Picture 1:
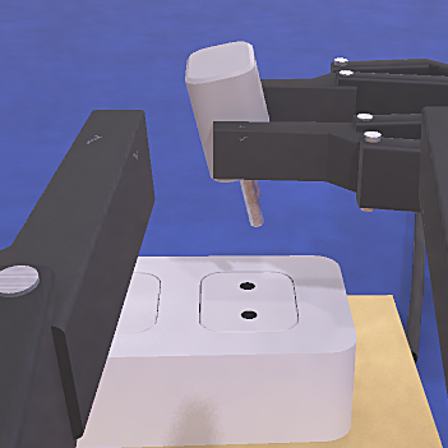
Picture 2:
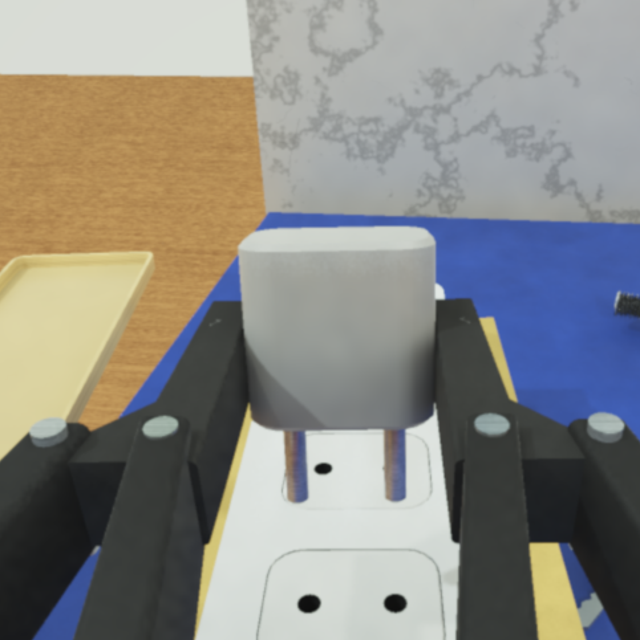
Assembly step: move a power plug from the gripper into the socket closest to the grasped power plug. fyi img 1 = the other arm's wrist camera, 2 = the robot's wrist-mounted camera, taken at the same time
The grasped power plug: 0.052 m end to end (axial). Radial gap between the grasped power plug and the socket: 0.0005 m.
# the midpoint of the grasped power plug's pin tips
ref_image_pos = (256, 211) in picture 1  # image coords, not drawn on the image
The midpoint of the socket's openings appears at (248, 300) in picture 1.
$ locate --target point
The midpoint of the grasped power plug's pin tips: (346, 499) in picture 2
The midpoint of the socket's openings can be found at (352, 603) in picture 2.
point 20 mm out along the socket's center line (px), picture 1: (249, 246)
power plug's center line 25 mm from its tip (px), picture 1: (239, 140)
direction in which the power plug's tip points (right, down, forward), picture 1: [0.19, 0.90, 0.39]
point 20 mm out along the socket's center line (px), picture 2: (349, 537)
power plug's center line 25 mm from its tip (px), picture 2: (342, 378)
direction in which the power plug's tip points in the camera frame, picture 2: [0.02, 0.96, 0.28]
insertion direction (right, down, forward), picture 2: [0.01, 0.87, 0.50]
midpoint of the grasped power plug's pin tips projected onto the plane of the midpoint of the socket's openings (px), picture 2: (351, 611)
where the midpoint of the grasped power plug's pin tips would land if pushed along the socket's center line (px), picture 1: (254, 300)
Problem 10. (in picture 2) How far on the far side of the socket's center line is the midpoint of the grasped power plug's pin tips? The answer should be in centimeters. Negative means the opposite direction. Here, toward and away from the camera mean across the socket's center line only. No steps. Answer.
-0.22
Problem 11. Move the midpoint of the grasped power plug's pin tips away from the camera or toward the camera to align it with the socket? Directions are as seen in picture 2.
away
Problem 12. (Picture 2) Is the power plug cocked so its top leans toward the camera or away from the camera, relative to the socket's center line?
away
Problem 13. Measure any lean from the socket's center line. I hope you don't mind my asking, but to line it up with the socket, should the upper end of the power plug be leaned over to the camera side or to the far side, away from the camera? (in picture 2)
Camera side
